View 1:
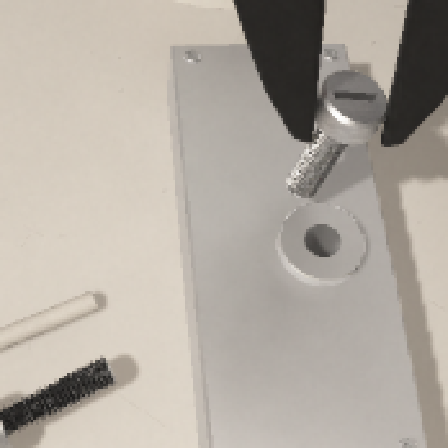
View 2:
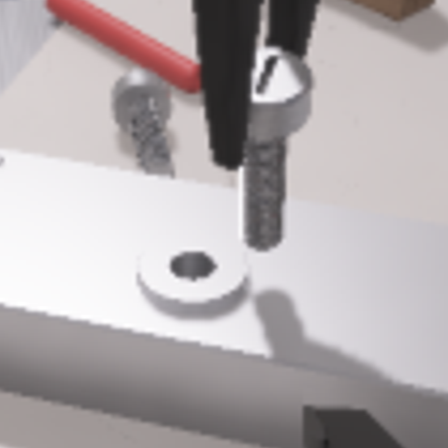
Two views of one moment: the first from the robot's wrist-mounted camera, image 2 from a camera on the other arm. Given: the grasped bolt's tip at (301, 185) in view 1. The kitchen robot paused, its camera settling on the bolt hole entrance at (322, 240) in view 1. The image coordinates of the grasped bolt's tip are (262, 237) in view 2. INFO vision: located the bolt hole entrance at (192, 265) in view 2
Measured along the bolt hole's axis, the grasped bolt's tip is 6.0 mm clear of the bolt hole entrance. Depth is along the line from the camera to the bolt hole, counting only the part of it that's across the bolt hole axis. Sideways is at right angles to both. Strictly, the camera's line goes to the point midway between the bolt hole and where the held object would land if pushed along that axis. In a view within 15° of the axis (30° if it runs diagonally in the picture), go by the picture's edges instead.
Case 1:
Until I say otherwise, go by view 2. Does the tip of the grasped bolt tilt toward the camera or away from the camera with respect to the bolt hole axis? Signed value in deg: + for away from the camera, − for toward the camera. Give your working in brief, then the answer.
Tip at (262, 237)
30 mm back along its center line: (265, 109)
If it were straight, that would be at (272, 94)
The difference has a component of 13.6 px toward the camera
At about 3.15 px/mm, that's 13.6 / 3.15 = 4.3 mm
Its tail end leans asin(4.3 / 30) = 8° that way, so its tip points away from the camera
Answer: 8

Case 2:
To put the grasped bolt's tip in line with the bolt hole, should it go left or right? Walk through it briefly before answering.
Tip at (262, 237), bolt hole at (192, 265)
Gap along the axis ≈ 6.0 mm
Pushed straight in, it lands at (260, 262)
Its miss has a component of 67.5 px right
Scale that way ≈ 5.22 px/mm
Offset = 67.5 / 5.22 = 12.9 mm
Answer: Left
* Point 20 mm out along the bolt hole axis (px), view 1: (340, 199)
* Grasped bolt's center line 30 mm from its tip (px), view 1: (345, 115)
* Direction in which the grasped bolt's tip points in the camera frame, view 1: [-0.24, 0.51, 0.83]
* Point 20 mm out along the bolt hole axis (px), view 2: (194, 177)
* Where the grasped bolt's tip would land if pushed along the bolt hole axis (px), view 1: (297, 197)

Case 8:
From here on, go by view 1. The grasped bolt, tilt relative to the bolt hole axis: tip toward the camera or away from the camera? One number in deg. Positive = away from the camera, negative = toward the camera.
-4

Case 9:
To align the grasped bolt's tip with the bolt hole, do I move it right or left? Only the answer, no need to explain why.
Right
